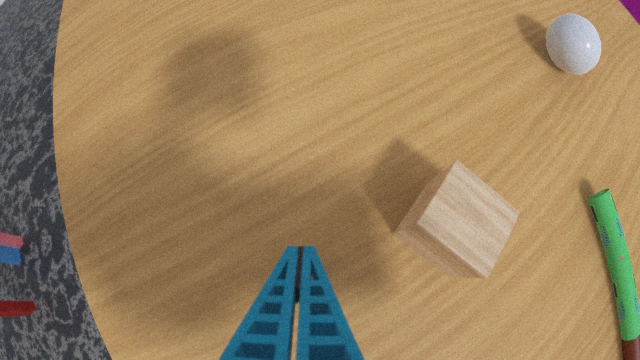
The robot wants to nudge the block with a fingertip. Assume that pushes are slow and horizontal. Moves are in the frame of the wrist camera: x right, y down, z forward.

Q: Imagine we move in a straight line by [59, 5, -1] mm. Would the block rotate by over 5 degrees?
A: Yes

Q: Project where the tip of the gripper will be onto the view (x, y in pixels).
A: [451, 261]

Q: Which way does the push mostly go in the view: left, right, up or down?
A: right

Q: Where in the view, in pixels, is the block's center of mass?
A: [453, 225]

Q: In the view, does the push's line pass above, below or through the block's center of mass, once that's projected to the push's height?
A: Below it

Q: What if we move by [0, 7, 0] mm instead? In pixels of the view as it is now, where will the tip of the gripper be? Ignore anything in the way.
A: [301, 271]
